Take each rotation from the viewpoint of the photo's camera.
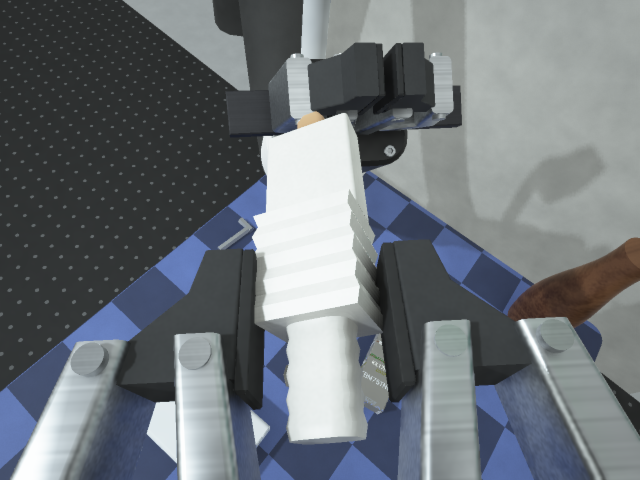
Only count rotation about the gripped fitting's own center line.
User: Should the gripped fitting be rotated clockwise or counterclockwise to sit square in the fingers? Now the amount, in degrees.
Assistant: clockwise, 21 degrees
